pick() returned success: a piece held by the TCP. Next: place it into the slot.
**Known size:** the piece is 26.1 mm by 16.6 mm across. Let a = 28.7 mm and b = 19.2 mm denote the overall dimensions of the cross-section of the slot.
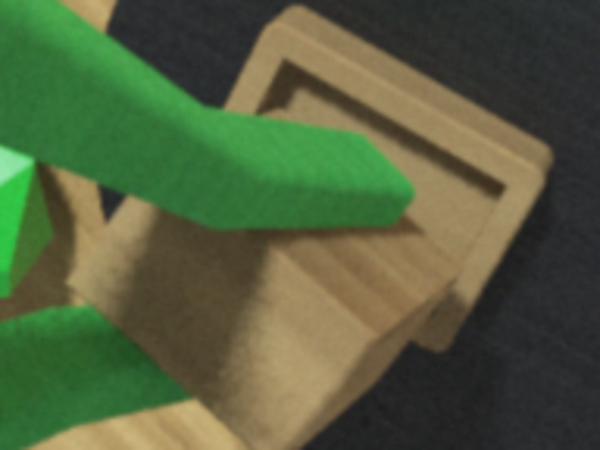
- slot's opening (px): [357, 190]
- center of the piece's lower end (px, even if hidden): [330, 244]
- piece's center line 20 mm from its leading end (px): [260, 285]
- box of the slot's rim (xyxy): [211, 56, 508, 321]
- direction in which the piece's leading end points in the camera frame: [0.29, -0.12, 0.95]
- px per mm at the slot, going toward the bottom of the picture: 8.4
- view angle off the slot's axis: 24°
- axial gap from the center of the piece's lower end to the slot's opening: 10 mm
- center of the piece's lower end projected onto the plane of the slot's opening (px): [352, 212]
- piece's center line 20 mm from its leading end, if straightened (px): [278, 318]

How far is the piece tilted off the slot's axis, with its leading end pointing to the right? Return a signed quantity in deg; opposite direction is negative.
5

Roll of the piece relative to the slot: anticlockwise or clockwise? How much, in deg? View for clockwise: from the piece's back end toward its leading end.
clockwise, 8°

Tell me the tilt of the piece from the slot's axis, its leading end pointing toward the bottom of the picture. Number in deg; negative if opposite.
9

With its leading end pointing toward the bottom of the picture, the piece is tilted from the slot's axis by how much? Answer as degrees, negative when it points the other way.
9

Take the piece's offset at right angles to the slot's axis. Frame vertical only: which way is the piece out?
Toward the bottom

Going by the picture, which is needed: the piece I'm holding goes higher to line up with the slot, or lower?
higher

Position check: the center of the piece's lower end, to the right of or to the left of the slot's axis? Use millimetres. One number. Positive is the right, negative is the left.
-1

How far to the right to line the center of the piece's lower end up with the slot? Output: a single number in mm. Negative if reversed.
1
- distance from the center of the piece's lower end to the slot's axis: 3 mm
